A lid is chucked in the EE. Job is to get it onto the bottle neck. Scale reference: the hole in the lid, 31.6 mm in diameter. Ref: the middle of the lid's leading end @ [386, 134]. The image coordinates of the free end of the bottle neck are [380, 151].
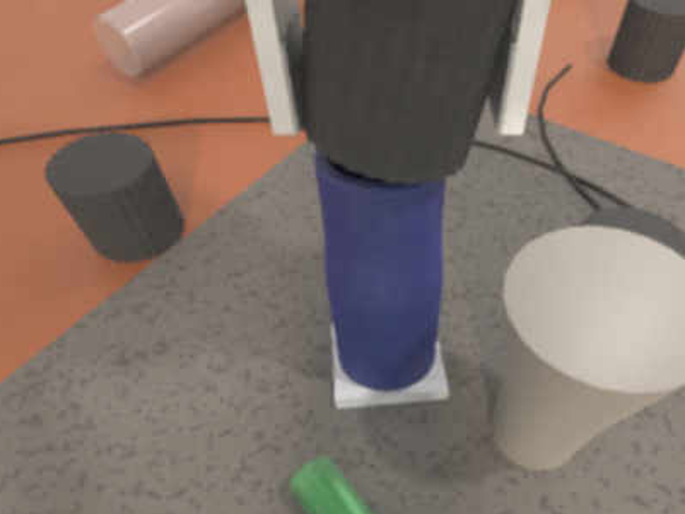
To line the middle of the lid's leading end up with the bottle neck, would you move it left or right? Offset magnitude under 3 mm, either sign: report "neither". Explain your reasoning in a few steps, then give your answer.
Leading end at [386, 134], bottle neck at [380, 151]
Gap along the axis ≈ 3.9 mm
Pushed straight on, it lands at [386, 152]
Its miss has a component of 5.7 px right
Scale that way ≈ 4.45 px/mm
Offset = 5.7 / 4.45 = 1.3 mm
Answer: neither

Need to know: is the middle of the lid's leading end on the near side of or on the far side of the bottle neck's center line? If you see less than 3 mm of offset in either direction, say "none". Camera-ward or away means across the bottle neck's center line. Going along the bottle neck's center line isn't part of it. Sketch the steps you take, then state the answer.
Leading end at [386, 134], bottle neck at [380, 151]
Gap along the axis ≈ 3.9 mm
Pushed straight on, it lands at [386, 152]
Its miss has a component of 1.2 px to the near side
Scale that way ≈ 2.31 px/mm
Offset = 1.2 / 2.31 = 0.5 mm
Answer: none

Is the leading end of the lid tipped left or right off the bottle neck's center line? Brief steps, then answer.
Leading end at [386, 134]
20 mm back along its center line: [406, 21]
If it were straight, that would be at [383, 19]
The difference has a component of 22.6 px right
At about 5.49 px/mm, that's 22.6 / 5.49 = 4.1 mm
Its tail end leans asin(4.1 / 20) = 12° that way, so its leading end points left
Answer: Left

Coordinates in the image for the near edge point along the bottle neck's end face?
[381, 188]

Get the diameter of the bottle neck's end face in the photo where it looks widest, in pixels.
129 px

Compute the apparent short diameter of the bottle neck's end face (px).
67 px

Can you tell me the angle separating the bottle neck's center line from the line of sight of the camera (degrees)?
63°

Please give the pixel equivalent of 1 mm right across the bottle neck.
4.4

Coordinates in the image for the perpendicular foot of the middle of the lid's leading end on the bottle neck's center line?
[380, 133]
